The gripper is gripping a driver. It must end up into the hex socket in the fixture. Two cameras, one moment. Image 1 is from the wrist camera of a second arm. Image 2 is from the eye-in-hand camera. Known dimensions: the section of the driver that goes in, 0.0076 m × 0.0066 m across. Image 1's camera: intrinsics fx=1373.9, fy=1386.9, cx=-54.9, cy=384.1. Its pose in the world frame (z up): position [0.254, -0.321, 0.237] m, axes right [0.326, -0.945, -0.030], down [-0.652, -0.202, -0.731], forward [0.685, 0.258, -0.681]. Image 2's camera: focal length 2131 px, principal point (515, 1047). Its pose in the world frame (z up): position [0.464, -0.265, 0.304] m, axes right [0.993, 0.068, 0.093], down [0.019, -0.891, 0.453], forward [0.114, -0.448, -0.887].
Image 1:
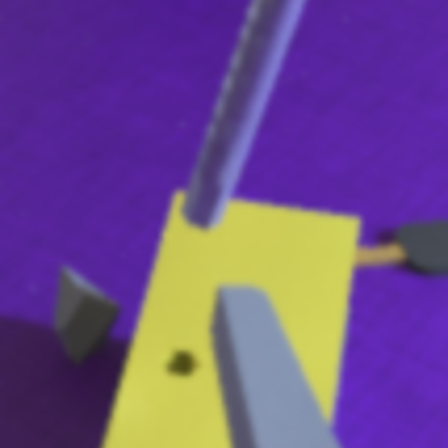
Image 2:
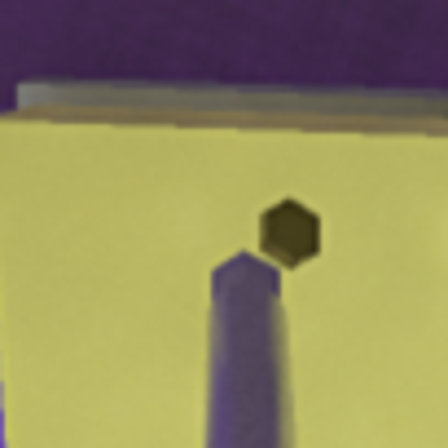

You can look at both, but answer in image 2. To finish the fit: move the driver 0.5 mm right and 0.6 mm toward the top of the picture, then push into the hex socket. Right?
No. Swing the driver's rear end 6.1° left and 11.0° toward the top of the picture, pivoting on its tip. Then make that move, and slide it straight in.
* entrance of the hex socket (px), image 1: (181, 363)
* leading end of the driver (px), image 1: (199, 218)
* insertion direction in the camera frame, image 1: [0.06, 0.67, 0.74]
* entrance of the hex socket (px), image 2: (289, 233)
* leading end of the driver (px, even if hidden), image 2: (246, 288)
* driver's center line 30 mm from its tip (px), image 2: (249, 407)
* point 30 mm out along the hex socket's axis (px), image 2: (261, 268)
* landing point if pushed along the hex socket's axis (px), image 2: (285, 240)
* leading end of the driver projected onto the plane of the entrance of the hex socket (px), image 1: (183, 365)
